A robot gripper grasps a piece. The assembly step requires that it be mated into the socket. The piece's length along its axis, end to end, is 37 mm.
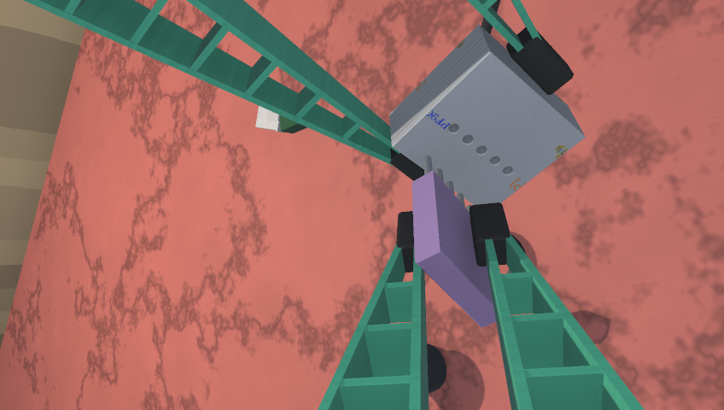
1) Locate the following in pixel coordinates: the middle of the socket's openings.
(481,150)
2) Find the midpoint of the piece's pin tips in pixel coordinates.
(449,183)
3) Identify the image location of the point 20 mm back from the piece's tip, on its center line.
(455,236)
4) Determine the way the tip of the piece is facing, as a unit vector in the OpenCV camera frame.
[0.04, -0.65, 0.76]
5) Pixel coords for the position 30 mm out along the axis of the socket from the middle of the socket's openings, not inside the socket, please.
(505,229)
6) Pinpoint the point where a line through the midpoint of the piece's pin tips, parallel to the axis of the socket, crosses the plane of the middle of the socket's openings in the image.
(448,178)
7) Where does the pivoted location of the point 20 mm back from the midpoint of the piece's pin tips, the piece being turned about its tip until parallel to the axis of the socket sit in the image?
(459,236)
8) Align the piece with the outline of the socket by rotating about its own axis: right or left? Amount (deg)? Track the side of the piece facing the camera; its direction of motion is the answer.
12° left
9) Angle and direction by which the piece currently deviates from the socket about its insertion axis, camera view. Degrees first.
12° clockwise
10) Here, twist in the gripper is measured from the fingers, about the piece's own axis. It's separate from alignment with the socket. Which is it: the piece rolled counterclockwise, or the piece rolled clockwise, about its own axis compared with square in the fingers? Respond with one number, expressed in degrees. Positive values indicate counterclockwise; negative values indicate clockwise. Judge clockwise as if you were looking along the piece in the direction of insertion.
28
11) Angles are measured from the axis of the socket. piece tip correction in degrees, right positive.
-3
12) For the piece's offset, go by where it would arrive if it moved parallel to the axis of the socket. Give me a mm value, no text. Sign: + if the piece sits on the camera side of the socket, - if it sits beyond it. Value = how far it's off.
-6.1
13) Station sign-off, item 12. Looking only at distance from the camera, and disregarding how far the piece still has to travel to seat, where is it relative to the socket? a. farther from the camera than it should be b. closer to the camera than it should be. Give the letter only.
a
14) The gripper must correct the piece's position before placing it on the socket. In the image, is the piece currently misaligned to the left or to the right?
To the left
